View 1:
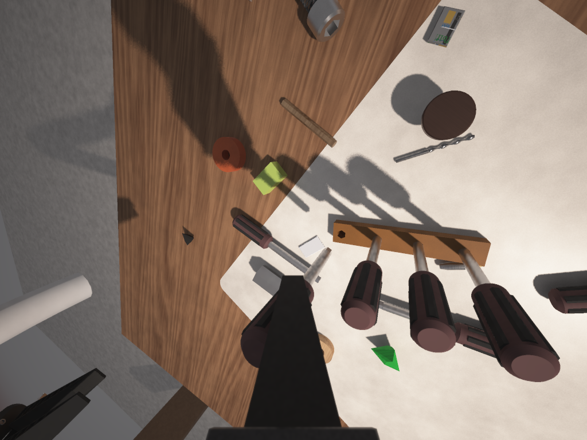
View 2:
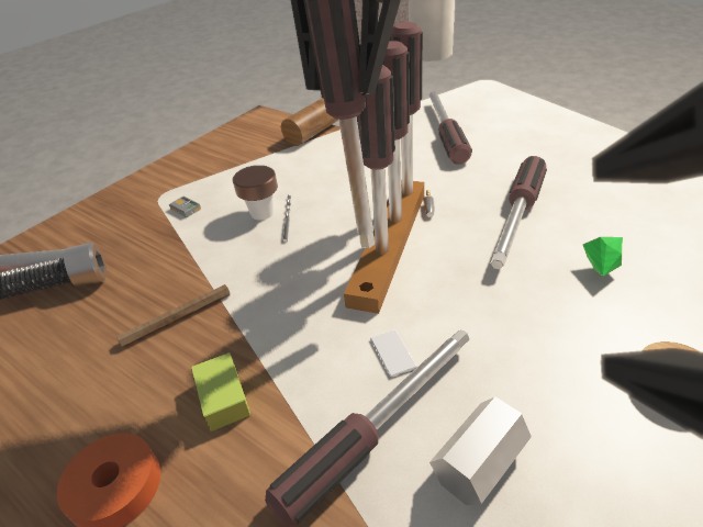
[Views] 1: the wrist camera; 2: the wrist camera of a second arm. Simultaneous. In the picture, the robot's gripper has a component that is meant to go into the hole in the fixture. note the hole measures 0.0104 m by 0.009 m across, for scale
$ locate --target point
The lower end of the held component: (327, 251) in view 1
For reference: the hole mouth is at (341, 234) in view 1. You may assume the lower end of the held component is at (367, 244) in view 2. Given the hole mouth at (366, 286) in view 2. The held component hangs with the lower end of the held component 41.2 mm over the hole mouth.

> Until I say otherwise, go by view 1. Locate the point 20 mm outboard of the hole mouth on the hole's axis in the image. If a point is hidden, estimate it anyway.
(337, 240)
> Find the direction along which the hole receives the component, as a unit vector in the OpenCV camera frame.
[0.41, -0.28, 0.87]
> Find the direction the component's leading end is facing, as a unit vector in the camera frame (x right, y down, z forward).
[0.36, -0.20, 0.91]
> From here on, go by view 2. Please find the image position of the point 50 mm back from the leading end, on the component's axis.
(356, 172)
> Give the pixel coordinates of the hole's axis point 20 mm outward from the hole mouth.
(364, 264)
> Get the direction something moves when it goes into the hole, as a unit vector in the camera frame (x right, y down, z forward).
[0.07, 0.76, 0.64]
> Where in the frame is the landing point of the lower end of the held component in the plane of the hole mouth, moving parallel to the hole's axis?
(371, 292)
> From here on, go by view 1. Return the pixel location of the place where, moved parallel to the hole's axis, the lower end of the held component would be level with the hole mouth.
(337, 237)
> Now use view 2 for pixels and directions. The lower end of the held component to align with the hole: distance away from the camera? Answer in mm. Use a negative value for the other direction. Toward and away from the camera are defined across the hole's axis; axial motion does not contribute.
+6
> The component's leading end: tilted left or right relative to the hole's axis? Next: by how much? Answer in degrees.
Right, 4°
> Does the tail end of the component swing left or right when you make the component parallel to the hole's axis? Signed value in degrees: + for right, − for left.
+4
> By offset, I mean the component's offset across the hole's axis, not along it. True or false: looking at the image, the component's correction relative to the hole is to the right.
False
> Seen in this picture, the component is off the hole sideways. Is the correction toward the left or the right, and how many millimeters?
Toward the left, 3 mm
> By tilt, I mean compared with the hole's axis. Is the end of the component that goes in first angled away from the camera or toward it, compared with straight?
toward
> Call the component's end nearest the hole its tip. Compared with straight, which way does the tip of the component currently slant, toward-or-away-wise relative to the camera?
Toward the camera
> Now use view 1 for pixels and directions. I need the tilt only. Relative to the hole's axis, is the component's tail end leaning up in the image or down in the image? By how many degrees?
Up, 5°
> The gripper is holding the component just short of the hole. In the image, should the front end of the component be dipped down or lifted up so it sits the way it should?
up
